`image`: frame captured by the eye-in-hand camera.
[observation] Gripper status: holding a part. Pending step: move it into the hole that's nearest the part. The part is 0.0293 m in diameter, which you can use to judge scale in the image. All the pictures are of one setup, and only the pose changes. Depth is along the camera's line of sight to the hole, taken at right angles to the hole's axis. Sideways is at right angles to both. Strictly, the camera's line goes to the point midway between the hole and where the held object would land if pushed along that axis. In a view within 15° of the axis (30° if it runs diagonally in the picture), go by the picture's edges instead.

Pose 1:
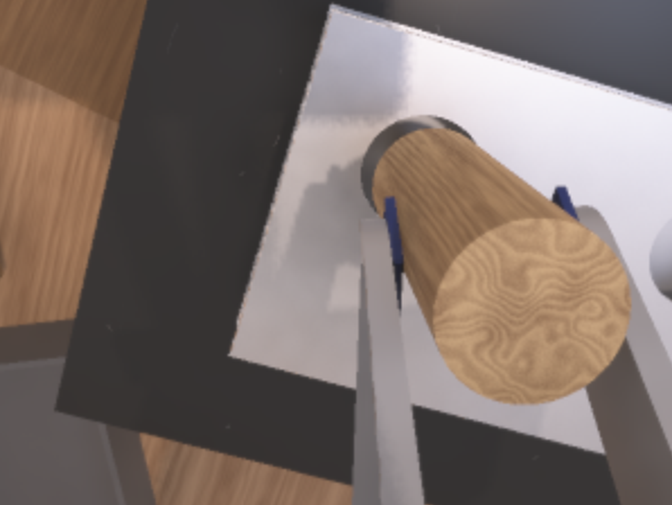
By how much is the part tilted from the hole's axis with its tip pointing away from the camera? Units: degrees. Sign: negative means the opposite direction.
2
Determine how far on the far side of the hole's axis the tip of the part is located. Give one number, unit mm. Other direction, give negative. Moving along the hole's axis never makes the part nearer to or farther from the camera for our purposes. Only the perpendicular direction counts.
2.0

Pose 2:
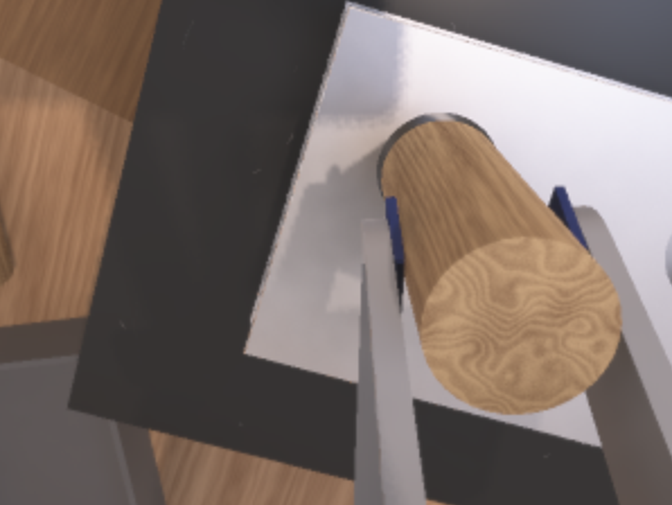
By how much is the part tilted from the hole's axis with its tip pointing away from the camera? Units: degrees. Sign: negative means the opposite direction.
0
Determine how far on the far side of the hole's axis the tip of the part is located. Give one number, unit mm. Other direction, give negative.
0.0

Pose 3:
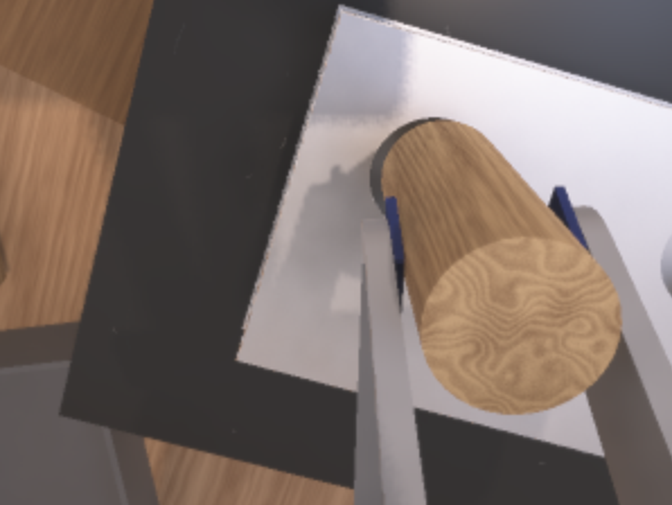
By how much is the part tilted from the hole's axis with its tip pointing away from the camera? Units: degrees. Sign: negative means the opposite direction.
0

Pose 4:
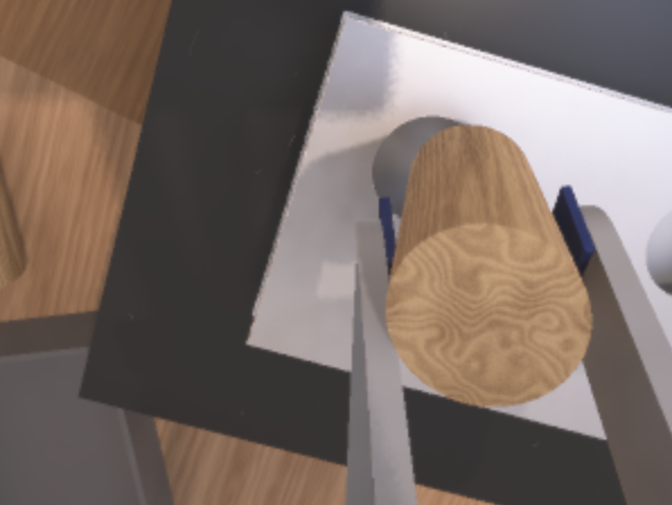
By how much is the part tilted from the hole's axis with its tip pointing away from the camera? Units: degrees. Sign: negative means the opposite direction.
7

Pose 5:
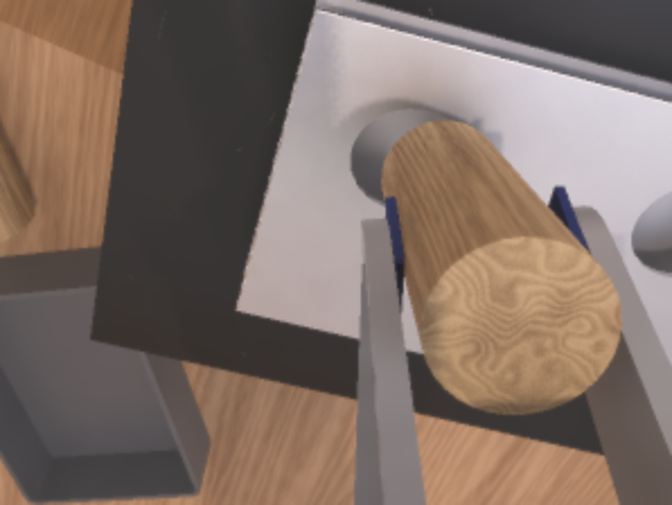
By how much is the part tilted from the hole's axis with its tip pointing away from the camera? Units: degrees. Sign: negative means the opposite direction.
12

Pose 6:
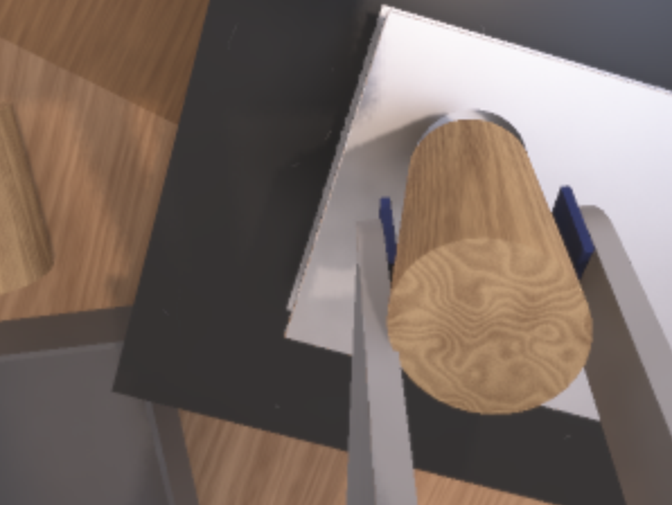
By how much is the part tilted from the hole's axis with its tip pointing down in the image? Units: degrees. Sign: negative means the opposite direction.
-1
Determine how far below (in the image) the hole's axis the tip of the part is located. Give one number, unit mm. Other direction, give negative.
-2.4
